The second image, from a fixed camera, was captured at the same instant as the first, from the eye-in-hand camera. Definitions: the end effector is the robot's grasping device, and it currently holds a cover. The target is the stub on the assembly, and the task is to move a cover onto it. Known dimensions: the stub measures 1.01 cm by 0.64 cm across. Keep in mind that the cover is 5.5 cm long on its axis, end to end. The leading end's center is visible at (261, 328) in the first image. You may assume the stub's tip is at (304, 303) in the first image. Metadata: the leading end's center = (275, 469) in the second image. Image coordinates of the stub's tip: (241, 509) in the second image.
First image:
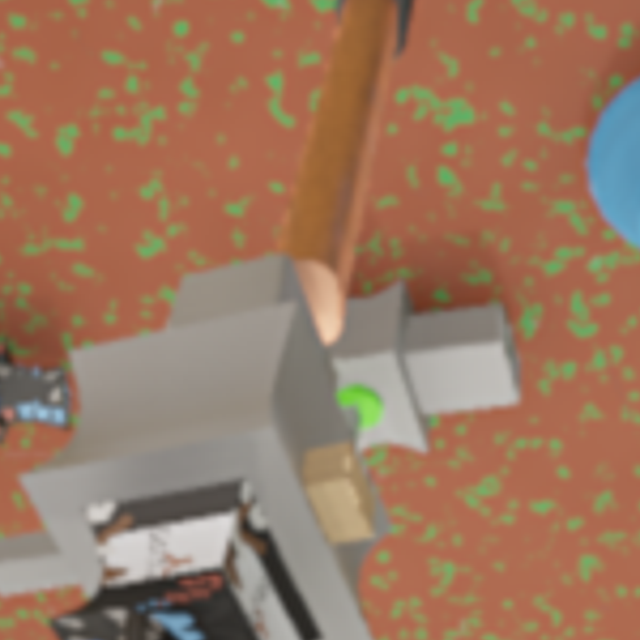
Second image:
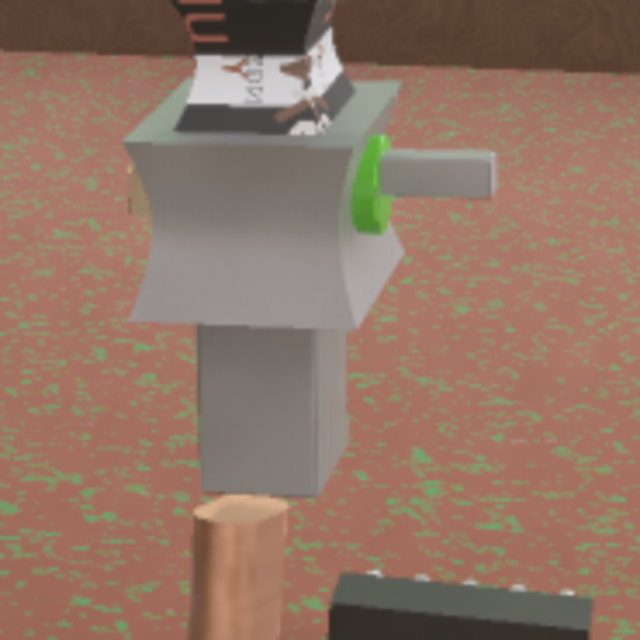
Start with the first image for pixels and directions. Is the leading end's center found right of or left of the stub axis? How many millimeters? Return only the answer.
Left, 3 mm

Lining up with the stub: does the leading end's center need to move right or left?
Right

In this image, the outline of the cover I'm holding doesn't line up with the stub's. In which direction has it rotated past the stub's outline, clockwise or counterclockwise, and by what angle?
Counterclockwise, 16°.

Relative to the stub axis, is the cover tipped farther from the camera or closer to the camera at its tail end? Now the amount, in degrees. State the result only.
Closer, 7°

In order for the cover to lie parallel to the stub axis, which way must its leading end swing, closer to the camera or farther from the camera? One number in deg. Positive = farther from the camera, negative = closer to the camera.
-7

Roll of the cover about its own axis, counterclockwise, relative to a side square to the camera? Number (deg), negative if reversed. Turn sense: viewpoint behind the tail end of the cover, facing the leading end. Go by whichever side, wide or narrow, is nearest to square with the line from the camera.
+31
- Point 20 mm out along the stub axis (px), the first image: (270, 458)
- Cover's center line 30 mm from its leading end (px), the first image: (209, 557)
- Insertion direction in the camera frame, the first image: [0.00, -0.53, 0.85]
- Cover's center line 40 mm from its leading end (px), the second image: (264, 17)
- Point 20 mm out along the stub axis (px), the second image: (255, 287)
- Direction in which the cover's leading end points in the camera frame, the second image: [0.05, 0.95, 0.30]
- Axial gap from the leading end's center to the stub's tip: 4 mm
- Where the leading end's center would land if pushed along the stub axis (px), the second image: (271, 517)
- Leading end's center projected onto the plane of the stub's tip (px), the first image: (269, 298)
